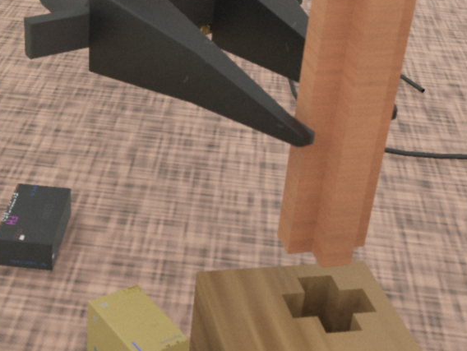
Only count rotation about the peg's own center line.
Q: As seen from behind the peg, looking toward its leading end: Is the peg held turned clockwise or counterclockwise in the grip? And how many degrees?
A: clockwise, 19 degrees
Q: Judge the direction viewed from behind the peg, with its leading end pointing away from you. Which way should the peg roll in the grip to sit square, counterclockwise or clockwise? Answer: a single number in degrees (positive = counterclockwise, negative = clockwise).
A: 19
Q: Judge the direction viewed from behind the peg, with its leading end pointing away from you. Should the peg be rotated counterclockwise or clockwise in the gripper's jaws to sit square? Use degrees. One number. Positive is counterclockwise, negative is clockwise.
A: 19
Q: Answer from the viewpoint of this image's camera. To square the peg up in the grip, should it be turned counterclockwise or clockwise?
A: counterclockwise
